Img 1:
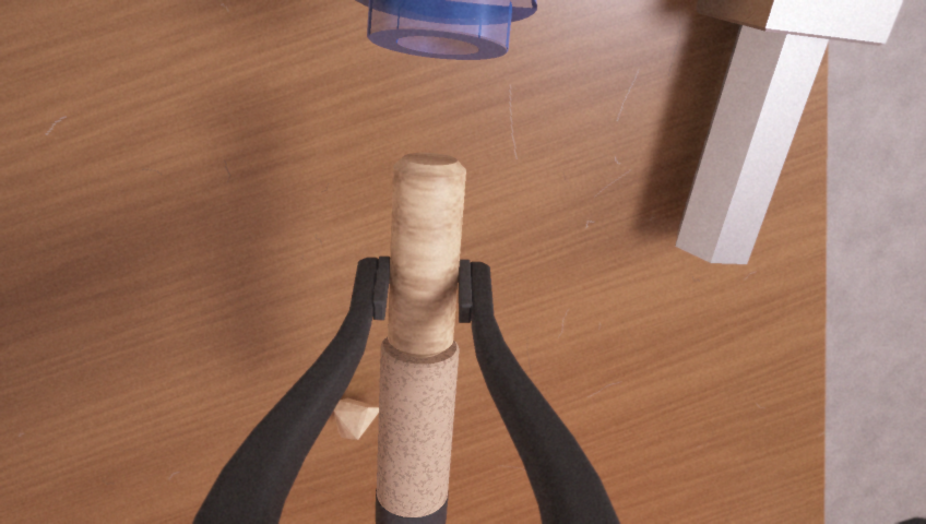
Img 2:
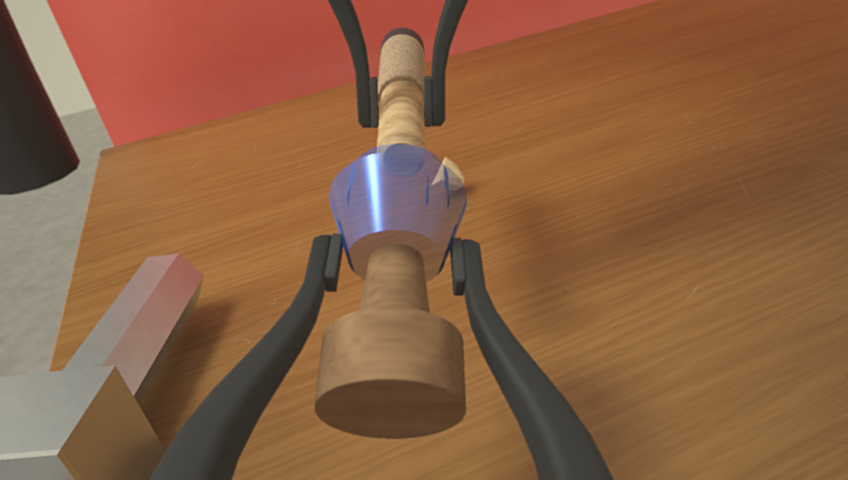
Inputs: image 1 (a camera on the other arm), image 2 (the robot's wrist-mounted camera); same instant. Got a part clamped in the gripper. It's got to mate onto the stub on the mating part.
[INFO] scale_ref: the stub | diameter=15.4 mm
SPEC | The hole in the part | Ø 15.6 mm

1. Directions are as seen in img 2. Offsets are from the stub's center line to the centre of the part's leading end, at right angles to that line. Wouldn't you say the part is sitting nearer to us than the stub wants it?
Yes

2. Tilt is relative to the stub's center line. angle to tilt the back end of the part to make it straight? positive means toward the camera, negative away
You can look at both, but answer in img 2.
+15°

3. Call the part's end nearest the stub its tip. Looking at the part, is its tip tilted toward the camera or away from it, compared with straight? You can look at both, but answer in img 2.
toward

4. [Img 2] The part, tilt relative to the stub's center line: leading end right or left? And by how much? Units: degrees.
Right, 1°

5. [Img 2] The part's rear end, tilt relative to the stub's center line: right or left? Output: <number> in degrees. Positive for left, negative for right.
+1

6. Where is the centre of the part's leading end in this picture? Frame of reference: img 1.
(437, 46)

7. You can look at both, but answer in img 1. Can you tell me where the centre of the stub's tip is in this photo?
(430, 158)

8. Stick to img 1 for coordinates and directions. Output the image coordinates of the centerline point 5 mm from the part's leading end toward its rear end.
(440, 18)

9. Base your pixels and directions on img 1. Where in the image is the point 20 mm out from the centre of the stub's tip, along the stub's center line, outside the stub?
(435, 59)

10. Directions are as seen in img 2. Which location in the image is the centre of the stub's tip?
(401, 159)

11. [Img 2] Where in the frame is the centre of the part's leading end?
(399, 179)

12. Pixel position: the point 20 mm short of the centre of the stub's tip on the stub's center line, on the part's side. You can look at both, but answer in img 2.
(401, 195)

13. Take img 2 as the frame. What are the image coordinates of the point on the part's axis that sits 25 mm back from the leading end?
(396, 254)

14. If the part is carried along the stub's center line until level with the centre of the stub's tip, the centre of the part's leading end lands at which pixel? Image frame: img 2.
(399, 139)

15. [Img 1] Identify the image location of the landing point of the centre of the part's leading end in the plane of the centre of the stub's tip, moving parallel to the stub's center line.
(431, 166)

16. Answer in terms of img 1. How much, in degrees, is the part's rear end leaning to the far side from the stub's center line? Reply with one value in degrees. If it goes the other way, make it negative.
+15

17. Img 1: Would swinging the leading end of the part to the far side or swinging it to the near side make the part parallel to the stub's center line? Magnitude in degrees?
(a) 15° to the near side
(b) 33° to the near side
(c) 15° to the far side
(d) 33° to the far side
c
